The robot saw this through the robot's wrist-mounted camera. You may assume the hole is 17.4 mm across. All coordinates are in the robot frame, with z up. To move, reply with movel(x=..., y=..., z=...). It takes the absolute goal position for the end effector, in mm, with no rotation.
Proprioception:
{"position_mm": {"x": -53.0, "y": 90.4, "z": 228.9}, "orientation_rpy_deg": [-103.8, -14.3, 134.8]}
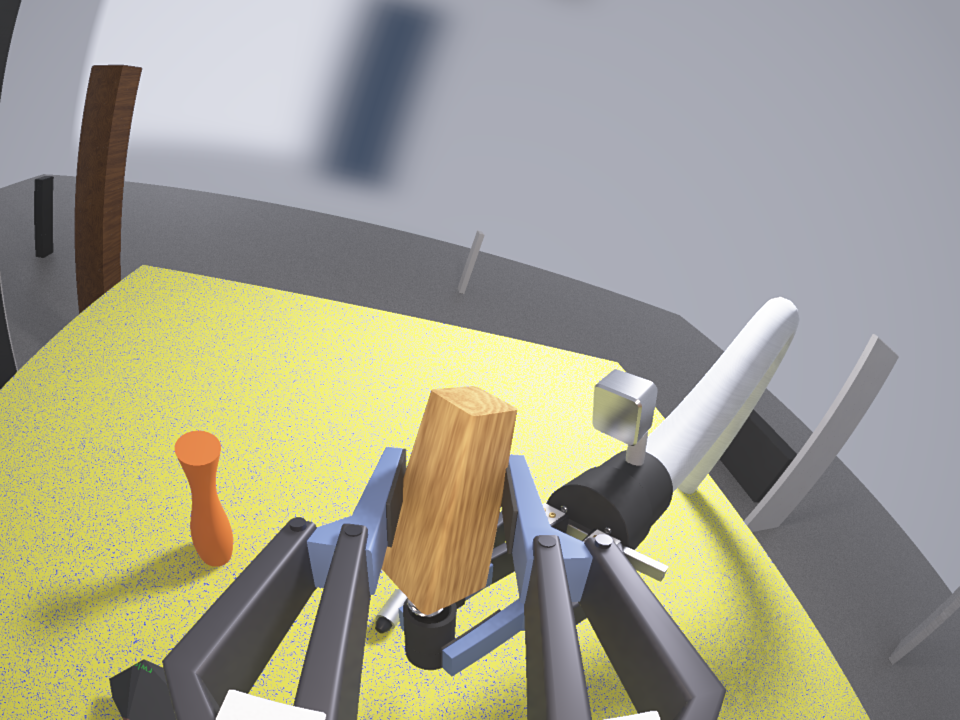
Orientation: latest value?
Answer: [-103.8, -14.3, 134.8]
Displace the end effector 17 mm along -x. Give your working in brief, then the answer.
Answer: Now at {"x": -53.0, "y": 90.4, "z": 228.9}
Move by {"x": -17.0, "y": 0.0, "z": 0.0}
x: -53.0 - 17.0 = -70.0
y: 90.4 + 0.0 = 90.4
z: 228.9 + 0.0 = 228.9
Answer: movel(x=-70.0, y=90.4, z=228.9)
